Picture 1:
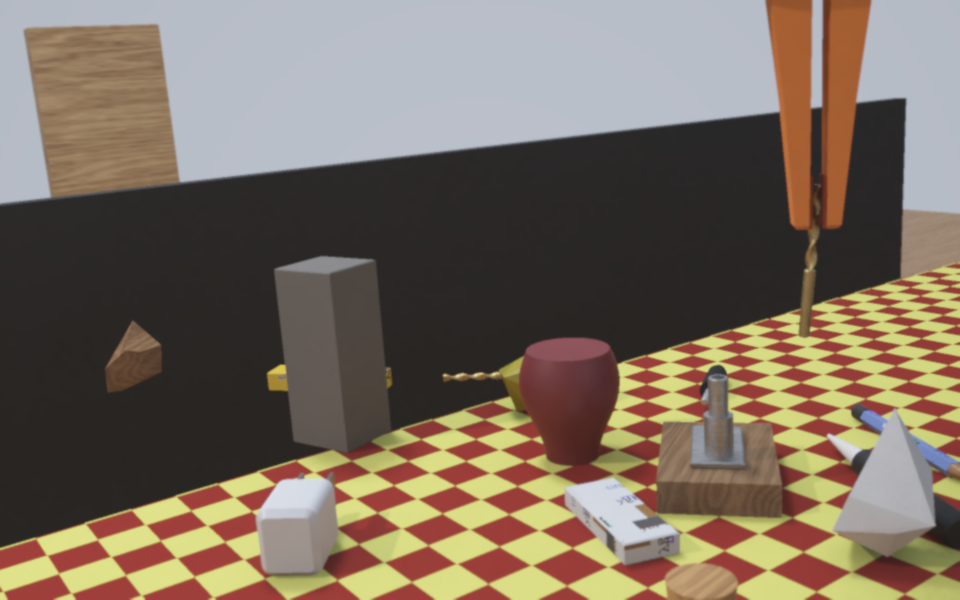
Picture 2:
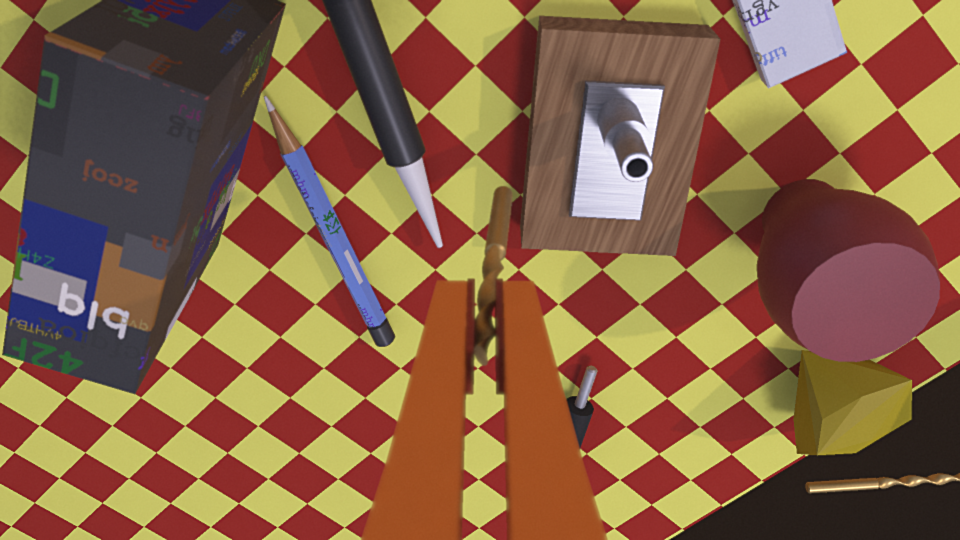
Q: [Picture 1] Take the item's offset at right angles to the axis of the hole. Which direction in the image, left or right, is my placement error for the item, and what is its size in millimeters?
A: Right, 33.5 mm
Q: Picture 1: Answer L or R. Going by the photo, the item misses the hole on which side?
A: R
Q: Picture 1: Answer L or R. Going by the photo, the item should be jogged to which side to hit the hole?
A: L
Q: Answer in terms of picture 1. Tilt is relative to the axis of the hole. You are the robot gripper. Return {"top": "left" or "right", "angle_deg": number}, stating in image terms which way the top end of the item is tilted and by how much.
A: {"top": "right", "angle_deg": 4}
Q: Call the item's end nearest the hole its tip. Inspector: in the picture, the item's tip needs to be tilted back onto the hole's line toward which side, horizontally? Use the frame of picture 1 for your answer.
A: Right
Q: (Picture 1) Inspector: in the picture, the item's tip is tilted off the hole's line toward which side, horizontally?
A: Left
